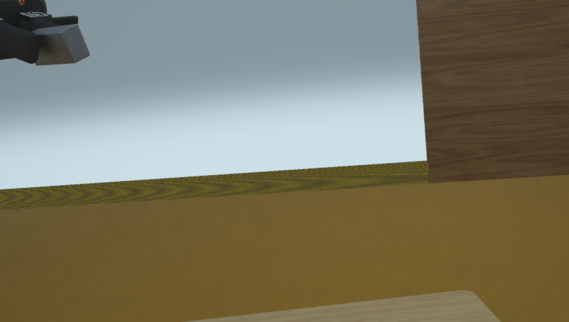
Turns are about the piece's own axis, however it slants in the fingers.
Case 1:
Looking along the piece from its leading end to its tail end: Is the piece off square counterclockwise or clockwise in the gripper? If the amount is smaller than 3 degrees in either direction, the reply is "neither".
Counterclockwise
